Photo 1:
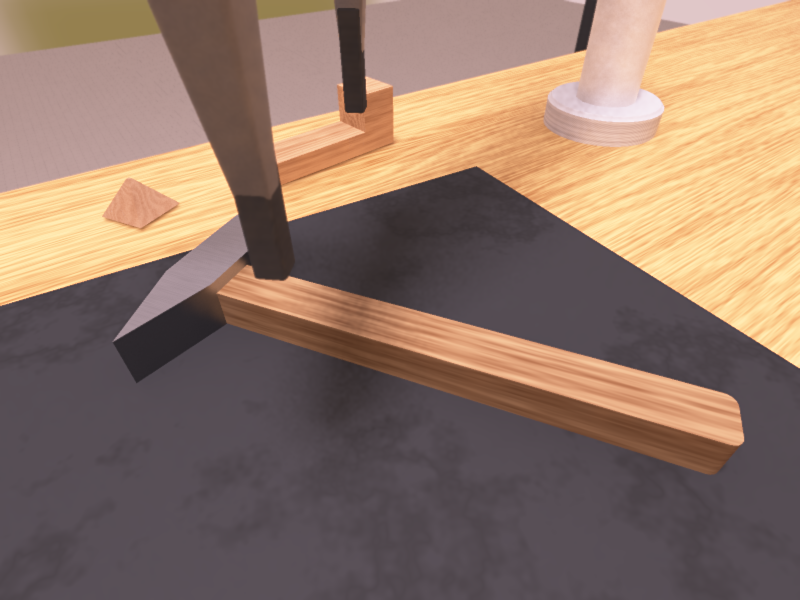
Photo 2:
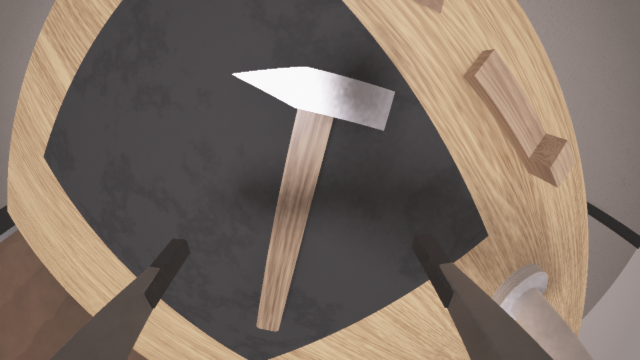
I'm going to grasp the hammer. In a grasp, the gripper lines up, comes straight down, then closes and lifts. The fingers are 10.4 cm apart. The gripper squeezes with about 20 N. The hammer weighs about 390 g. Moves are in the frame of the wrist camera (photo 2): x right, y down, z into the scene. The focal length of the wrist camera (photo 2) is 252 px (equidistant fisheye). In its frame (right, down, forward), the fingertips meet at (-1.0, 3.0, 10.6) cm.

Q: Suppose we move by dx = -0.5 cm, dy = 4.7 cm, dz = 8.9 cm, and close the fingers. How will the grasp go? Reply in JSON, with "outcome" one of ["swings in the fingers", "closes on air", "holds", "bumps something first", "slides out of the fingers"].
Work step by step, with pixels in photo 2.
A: Open fingertips: (240, 272) and (364, 270)
Their height above the table: 1.1 cm
Way in: clear.
The fingers overlap it by 0.8 cm from their tips.
Width at the pads: 2.2 cm
Once gripped, the pads press on it about 10° from head-on.
Weight: about 390 g
Center of mass: (319, 115), 12.9 cm horizontally from the middle of where it's gripped
That's more twist than the pads can resist.
Answer: {"outcome": "swings in the fingers"}

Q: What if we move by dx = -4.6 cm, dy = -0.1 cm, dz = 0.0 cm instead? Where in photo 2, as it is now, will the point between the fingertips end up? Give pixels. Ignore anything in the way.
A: (200, 241)

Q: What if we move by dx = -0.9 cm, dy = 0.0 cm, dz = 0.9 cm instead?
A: (279, 243)
